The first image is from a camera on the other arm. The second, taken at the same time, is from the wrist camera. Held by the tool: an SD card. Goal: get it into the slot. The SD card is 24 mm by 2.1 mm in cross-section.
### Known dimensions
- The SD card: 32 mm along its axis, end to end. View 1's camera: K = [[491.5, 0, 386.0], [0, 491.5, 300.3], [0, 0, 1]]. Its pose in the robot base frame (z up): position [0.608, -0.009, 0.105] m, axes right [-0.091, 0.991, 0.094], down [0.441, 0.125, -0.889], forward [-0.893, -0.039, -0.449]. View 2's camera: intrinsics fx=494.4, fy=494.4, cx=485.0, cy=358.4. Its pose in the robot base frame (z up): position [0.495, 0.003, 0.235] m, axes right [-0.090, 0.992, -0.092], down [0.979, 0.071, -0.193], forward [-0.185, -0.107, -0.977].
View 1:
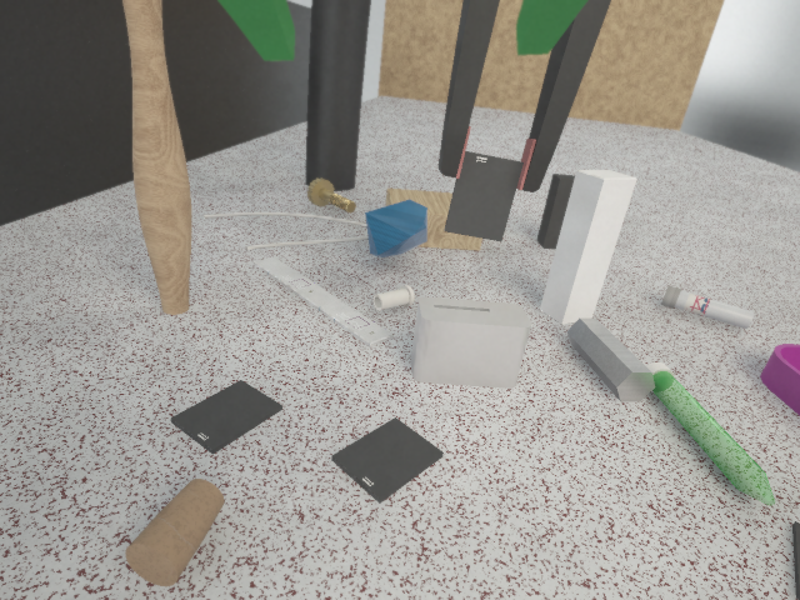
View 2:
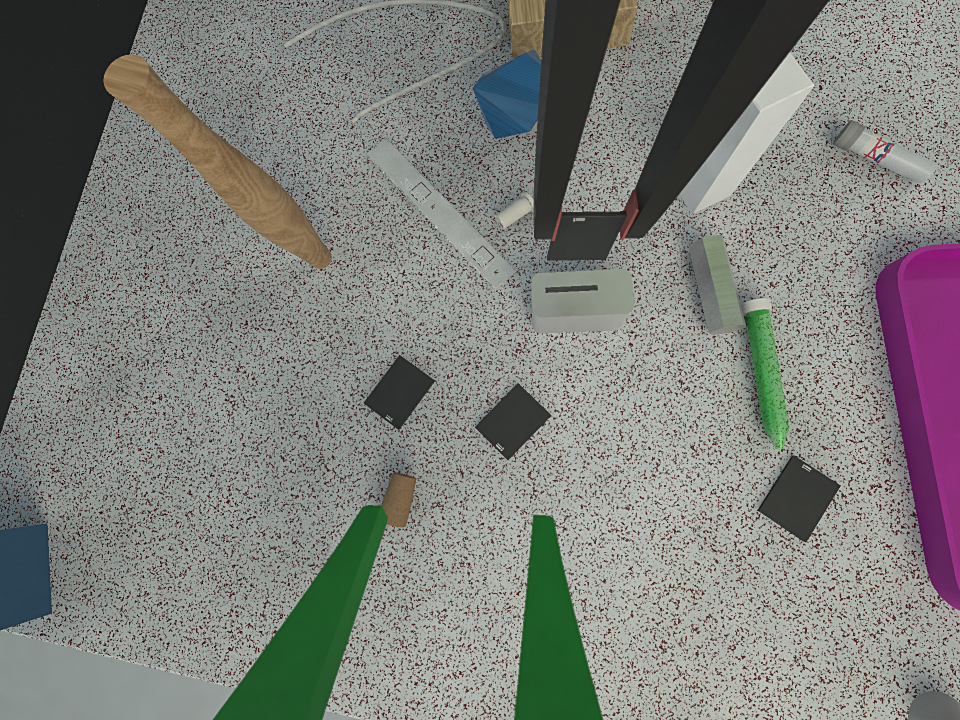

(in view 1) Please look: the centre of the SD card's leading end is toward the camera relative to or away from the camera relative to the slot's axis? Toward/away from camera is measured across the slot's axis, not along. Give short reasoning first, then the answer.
View 1: bottom at [472, 236], slot at [461, 308]
View 2: bottom at [576, 258], slot at [571, 288]
Let g be the gap along the axis, d the offset away from view 1's camera, and s the offset to the right in view 1
s ≈ -0.9 mm
In view 1 it looks 29.7 mm out along the axis: 0.9 g + 0.44 d = 29.7
In view 2 it looks 12.5 mm out along the axis: 0.34 g + 0.94 d + 0.03 s = 12.5
Solving: g = 32.2 mm, d = 1.7 mm
=> Away
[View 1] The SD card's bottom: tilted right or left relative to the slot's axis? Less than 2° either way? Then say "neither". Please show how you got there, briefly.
Bottom at [472, 236]
30 mm back along its center line: [492, 161]
If it were straight, that would be at [486, 161]
The difference has a component of 5.4 px right
At about 2.64 px/mm, that's 5.4 / 2.64 = 2.0 mm
Its upper end leans asin(2.0 / 30) = 4° that way, so its bottom points left
=> Left
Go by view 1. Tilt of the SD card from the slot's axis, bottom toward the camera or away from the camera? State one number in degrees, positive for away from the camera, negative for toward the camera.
-6
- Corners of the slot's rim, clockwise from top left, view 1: [433, 304], [489, 308], [490, 311], [434, 307]
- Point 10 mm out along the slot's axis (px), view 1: [465, 287]
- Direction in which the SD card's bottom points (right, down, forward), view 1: [-0.18, 0.92, 0.36]
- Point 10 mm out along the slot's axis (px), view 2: [573, 281]
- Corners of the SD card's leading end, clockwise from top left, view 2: [546, 256], [605, 255], [605, 260], [547, 260]
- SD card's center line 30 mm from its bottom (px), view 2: [591, 217]
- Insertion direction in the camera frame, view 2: [0.09, 0.19, 0.98]
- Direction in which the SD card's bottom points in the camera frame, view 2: [0.00, 0.29, 0.96]
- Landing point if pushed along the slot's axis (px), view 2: [570, 284]
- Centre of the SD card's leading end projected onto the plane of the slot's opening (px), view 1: [460, 305]
